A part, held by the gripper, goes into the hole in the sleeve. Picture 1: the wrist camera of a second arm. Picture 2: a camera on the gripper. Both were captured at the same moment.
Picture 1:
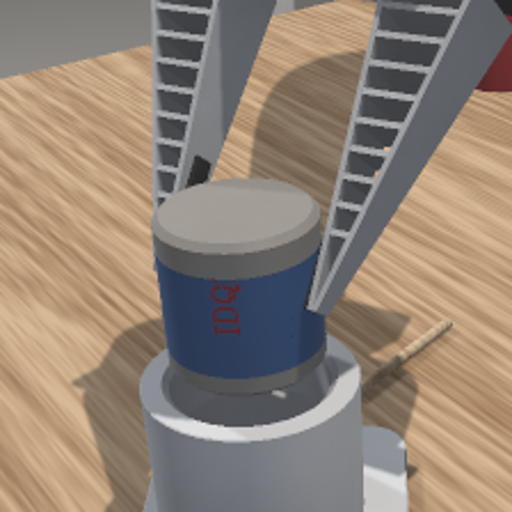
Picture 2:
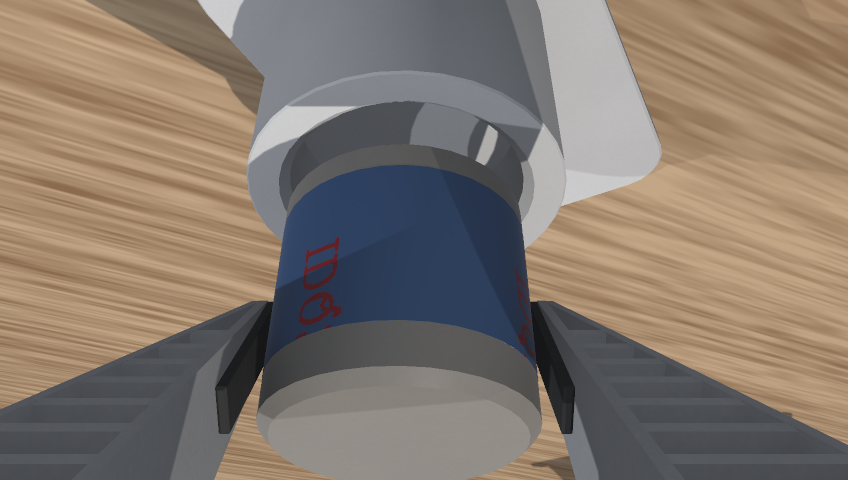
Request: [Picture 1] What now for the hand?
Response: Move the part 0.0008 m toward the viewer. Then push it straight in.
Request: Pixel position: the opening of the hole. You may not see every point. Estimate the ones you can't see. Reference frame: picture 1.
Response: [249, 376]
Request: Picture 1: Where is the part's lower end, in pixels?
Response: [248, 356]
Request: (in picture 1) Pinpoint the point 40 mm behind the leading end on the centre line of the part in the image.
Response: [236, 228]
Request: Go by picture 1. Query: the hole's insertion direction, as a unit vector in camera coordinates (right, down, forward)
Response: [0.05, 0.82, 0.56]
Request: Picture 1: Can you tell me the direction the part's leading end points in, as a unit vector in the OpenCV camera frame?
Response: [0.05, 0.83, 0.56]
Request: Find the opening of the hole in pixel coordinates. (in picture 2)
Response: [407, 196]
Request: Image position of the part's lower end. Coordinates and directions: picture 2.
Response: [404, 218]
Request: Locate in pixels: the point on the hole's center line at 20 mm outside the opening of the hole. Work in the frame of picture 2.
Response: [405, 278]
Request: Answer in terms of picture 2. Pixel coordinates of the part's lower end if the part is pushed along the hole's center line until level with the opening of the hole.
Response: [404, 194]
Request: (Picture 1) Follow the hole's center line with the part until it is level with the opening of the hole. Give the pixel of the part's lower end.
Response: [249, 374]
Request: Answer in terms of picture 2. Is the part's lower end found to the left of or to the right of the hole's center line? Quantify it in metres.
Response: Left, 0.0004 m
